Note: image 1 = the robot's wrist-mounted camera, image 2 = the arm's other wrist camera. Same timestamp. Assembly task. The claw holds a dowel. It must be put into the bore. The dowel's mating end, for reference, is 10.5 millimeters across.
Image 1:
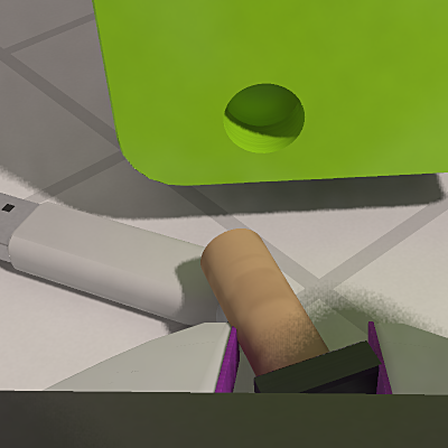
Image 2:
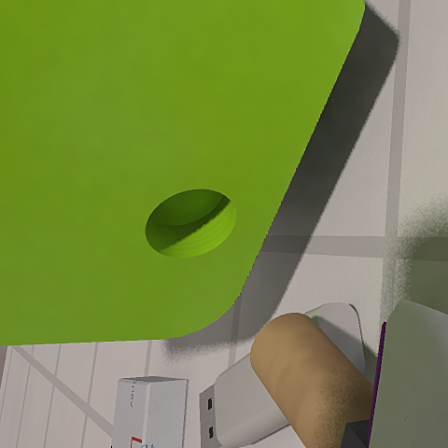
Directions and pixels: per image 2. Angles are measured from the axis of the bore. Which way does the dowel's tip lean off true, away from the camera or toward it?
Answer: Away

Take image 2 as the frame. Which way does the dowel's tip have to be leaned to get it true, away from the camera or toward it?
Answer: Toward

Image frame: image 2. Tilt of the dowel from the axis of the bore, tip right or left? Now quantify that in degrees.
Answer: 9° left

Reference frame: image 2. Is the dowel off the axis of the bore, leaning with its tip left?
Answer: yes

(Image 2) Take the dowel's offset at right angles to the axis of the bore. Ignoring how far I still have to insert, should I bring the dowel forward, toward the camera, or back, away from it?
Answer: I should bring it forward.
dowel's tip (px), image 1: (232, 255)
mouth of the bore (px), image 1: (264, 119)
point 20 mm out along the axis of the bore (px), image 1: (271, 197)
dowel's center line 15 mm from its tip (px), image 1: (268, 320)
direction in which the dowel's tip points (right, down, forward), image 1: [-0.36, -0.66, 0.66]
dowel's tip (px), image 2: (285, 346)
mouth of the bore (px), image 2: (192, 224)
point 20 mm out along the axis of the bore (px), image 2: (222, 320)
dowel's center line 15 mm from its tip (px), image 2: (330, 403)
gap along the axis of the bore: 19 mm
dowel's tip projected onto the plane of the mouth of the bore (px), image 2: (250, 258)
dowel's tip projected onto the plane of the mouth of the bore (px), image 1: (229, 179)

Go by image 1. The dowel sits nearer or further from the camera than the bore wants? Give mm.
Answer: Further, 12 mm.

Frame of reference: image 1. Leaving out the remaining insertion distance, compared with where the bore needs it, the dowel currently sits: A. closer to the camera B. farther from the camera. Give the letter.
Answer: B
